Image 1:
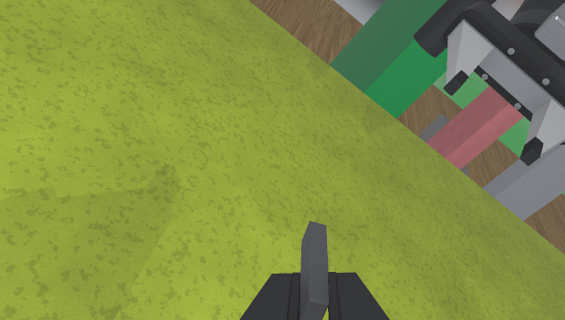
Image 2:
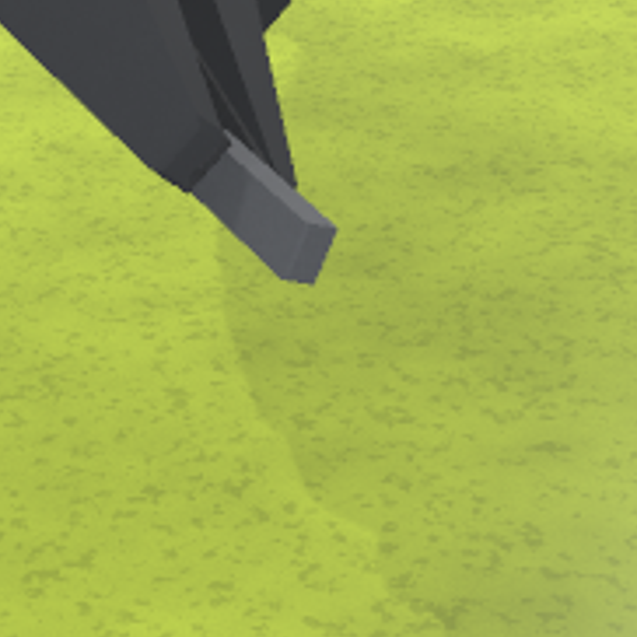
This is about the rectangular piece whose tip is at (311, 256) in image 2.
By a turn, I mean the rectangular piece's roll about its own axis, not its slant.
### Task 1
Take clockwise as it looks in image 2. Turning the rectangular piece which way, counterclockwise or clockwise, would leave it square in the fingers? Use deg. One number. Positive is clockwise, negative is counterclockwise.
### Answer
+19
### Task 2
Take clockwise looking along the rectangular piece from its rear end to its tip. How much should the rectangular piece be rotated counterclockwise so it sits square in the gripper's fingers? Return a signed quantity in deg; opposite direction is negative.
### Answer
+19
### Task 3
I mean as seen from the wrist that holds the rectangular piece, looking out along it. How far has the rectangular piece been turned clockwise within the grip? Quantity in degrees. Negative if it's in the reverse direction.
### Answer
+19
